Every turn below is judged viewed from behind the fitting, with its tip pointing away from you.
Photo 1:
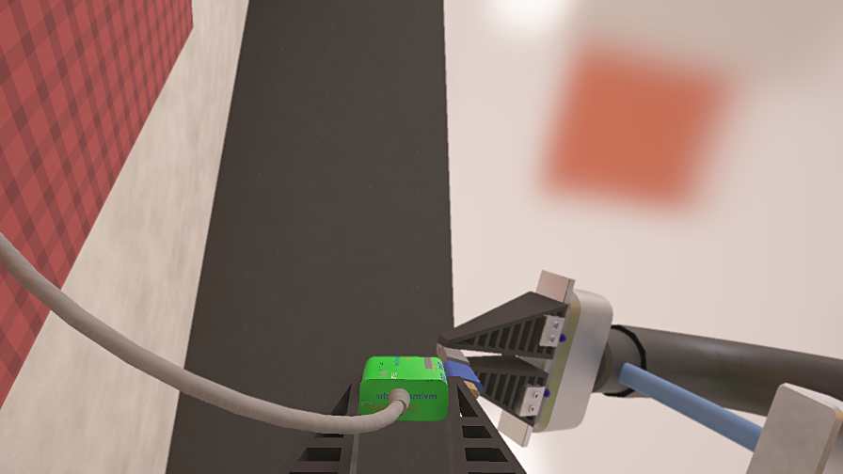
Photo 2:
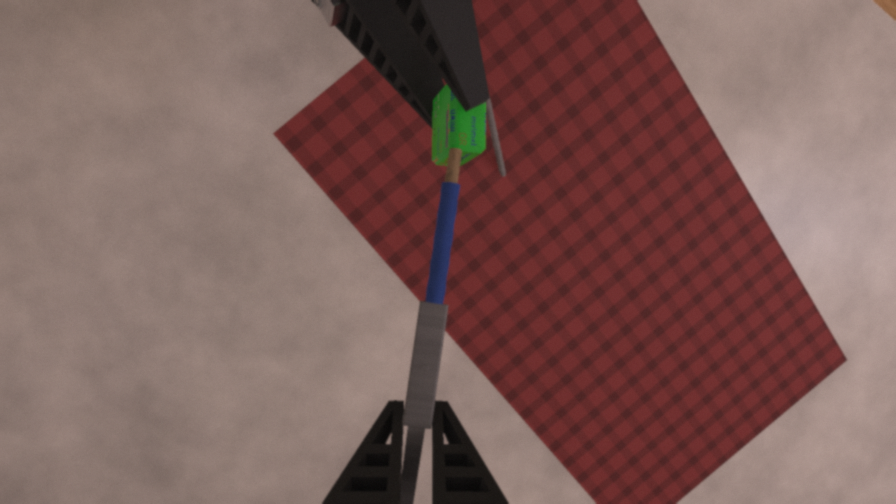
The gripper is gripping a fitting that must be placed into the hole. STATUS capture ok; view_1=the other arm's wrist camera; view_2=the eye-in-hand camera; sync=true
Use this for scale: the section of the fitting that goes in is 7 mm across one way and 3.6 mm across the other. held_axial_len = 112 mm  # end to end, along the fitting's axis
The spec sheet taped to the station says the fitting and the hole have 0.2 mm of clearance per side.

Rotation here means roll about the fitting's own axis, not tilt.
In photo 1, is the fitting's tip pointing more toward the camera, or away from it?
Toward
